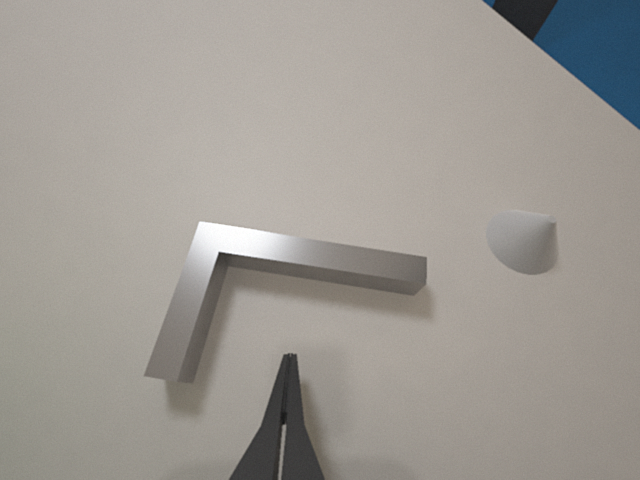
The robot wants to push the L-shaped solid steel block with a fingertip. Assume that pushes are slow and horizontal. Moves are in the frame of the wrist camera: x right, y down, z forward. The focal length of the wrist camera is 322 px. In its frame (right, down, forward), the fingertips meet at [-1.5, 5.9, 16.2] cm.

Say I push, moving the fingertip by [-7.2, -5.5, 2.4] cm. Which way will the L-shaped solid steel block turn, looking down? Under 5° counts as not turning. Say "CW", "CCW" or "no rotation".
CW

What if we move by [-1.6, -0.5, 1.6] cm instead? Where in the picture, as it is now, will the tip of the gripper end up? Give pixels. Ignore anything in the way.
[263, 339]
